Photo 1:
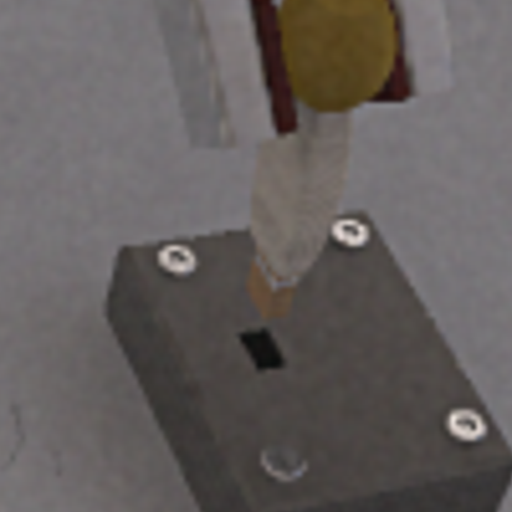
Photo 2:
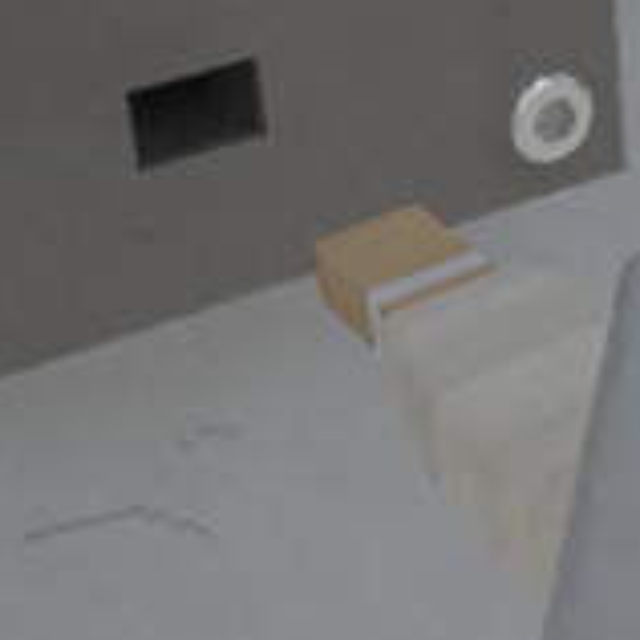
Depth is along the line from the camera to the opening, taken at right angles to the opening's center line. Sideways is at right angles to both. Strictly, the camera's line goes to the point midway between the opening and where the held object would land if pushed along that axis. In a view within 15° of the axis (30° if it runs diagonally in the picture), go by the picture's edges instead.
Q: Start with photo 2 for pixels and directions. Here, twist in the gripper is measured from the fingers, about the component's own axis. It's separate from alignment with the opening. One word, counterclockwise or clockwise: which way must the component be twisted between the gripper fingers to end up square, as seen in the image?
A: counterclockwise
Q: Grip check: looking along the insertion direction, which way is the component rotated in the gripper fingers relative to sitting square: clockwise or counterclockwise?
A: Clockwise
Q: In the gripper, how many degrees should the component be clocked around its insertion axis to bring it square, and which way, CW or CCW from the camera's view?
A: 5° CCW
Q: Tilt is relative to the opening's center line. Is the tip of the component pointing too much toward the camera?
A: Yes
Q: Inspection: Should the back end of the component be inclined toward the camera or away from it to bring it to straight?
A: The back end should be inclined 2° toward the camera.
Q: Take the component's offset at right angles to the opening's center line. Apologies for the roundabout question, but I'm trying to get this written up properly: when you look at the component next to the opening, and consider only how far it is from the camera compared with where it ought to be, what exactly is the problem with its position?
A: It's too far from the camera
